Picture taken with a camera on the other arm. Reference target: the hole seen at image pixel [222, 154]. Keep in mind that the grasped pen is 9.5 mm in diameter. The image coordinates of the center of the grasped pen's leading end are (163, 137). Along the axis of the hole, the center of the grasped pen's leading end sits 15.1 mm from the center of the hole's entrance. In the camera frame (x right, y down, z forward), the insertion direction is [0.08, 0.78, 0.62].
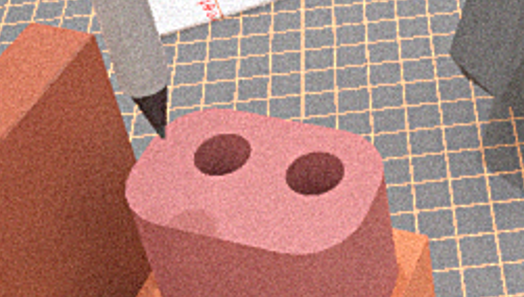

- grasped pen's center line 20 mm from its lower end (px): (138, 56)
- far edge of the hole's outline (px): (216, 135)
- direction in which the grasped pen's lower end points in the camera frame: [0.11, 0.81, 0.58]
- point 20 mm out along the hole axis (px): (203, 83)
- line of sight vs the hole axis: 46 degrees
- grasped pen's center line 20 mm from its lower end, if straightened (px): (139, 60)
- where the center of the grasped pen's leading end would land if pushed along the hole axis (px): (180, 191)
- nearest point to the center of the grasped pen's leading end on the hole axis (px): (208, 101)
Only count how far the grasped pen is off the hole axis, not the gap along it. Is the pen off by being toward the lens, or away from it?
Toward the lens, 6.5 mm.
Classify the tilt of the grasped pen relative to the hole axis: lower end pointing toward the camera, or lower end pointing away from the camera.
toward
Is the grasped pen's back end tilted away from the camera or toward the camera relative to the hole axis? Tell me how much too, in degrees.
away, 3 degrees
